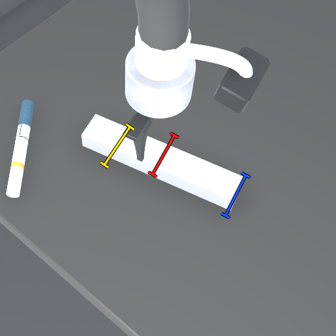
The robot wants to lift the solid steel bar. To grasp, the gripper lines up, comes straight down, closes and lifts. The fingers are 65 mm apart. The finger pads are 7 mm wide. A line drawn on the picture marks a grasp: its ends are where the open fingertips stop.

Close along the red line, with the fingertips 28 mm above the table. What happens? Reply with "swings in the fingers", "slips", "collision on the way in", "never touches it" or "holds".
never touches it
